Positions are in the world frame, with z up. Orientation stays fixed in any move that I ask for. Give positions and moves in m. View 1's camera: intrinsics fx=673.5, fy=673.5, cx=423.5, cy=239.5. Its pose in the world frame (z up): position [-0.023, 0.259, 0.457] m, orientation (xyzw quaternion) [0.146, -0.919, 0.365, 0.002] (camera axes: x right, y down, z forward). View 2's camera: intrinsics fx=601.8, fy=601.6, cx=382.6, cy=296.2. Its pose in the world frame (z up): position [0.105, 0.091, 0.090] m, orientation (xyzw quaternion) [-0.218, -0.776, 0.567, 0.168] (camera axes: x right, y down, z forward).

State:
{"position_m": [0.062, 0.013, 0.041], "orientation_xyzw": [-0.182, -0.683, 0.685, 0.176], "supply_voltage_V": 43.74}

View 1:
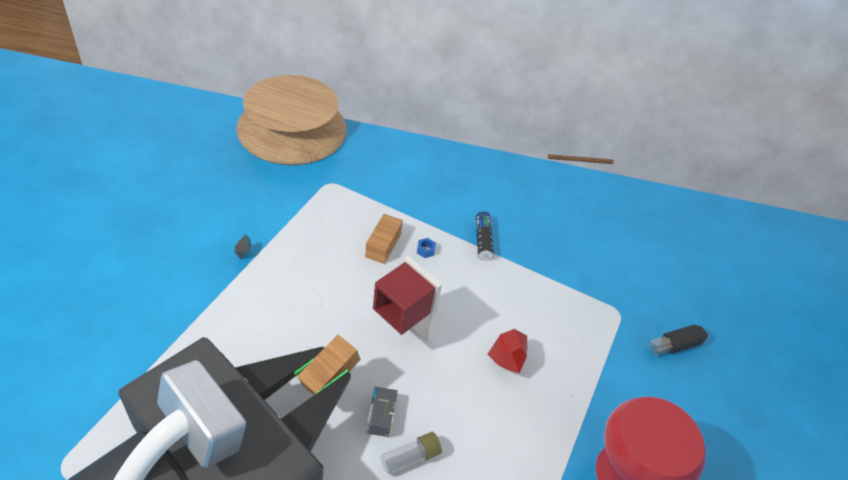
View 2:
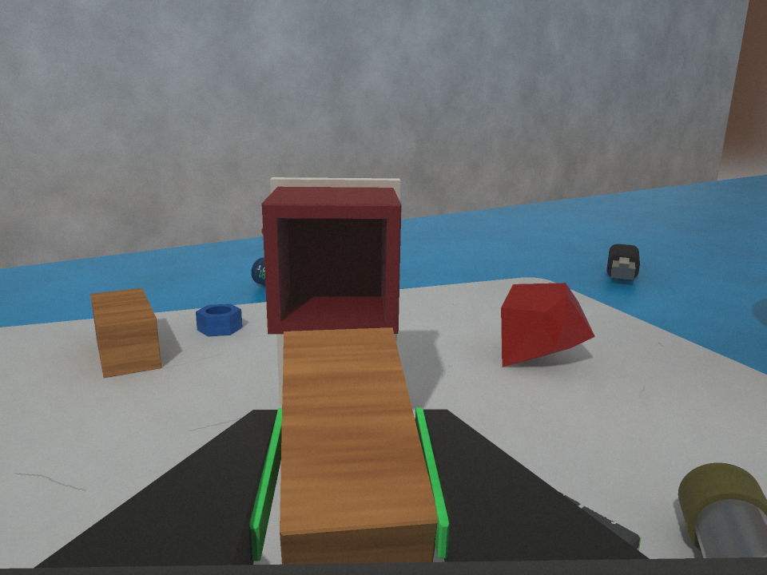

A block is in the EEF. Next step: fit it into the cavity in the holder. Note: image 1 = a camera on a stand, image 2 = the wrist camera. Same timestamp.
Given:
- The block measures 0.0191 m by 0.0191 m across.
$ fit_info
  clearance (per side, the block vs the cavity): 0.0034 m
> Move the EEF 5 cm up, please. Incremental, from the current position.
[0.000, 0.000, 0.050]
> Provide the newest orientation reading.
[-0.182, -0.683, 0.685, 0.176]
